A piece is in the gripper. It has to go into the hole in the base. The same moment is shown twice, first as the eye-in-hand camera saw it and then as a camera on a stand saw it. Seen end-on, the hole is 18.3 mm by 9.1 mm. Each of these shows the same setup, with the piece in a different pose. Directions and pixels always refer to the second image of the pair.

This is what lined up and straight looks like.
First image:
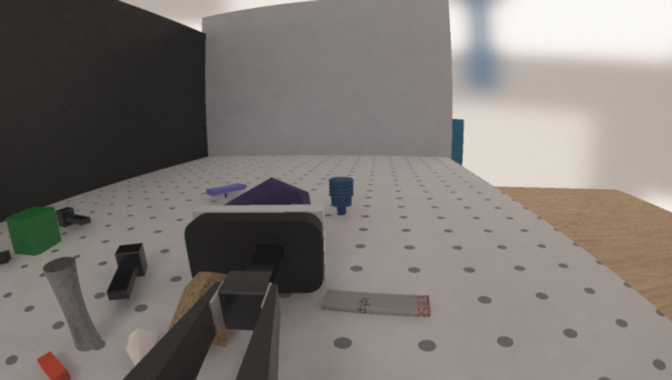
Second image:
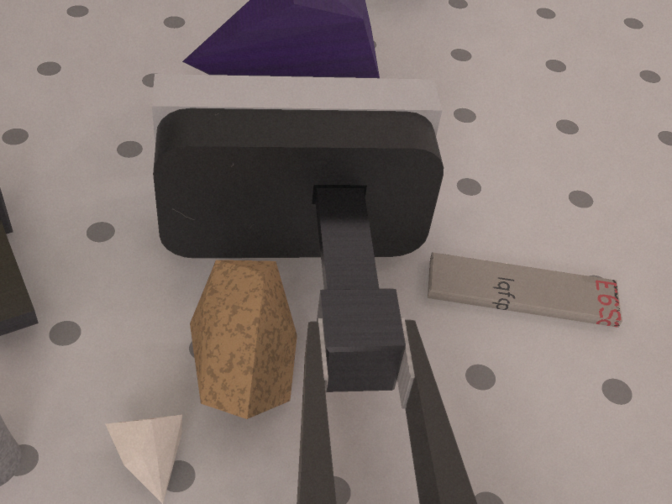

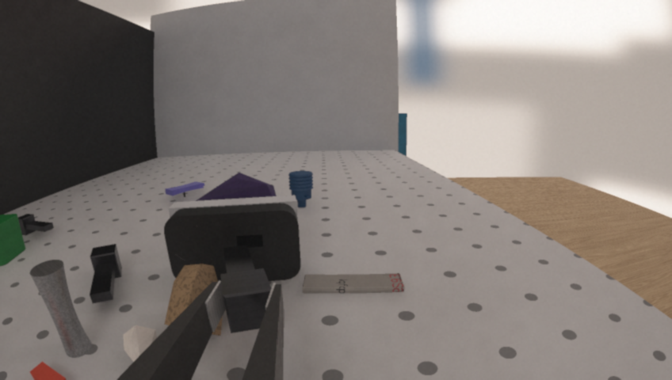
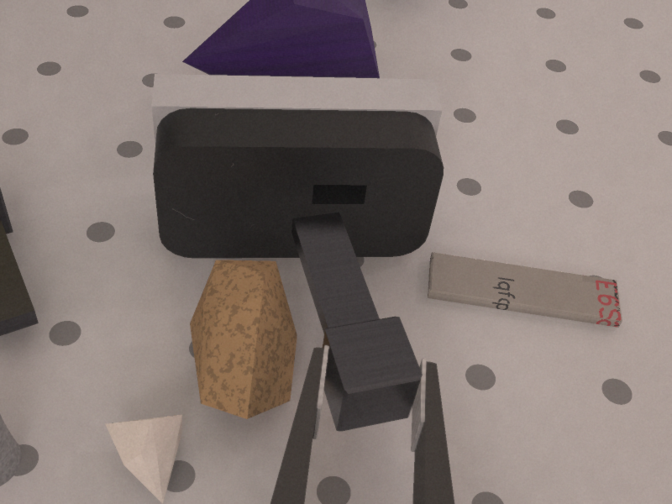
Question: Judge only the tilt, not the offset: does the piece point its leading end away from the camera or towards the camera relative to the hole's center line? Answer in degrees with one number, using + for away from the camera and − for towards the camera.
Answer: -2
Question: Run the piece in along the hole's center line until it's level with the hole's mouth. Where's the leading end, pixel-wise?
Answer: [313, 198]

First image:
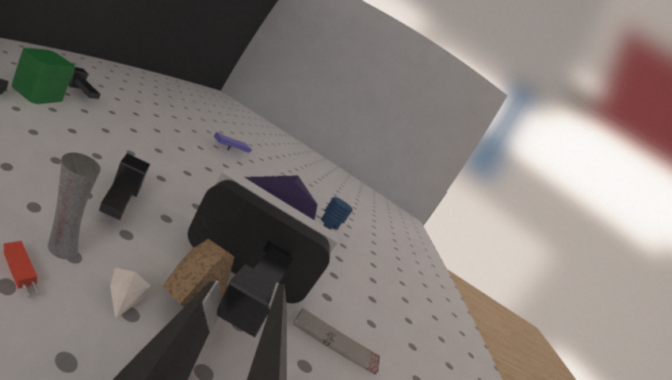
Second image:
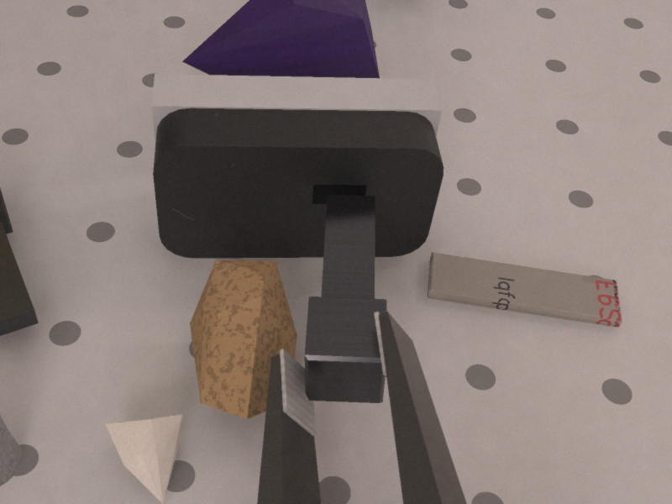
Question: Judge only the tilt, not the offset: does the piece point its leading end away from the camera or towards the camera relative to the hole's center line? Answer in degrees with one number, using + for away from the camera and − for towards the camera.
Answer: 1
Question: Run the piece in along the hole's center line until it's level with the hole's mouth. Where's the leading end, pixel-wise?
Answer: [349, 192]

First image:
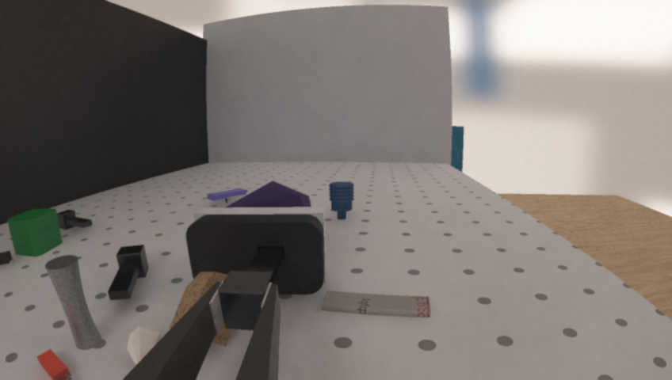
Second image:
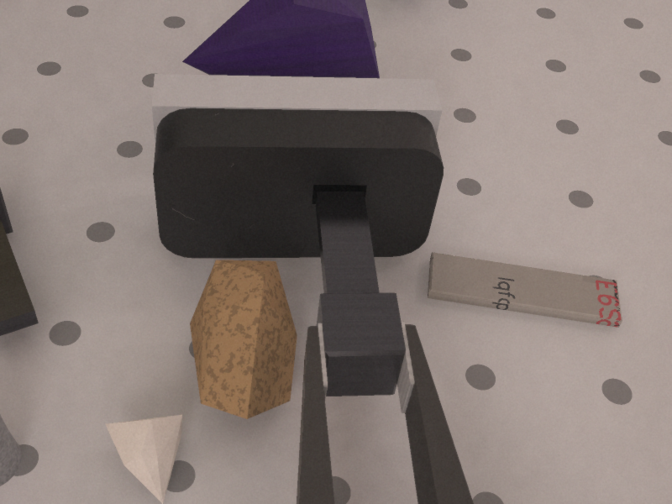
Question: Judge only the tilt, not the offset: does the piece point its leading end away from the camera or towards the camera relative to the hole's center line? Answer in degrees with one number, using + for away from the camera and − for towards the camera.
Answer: 0
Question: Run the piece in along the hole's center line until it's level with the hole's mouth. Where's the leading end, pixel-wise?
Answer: [339, 194]
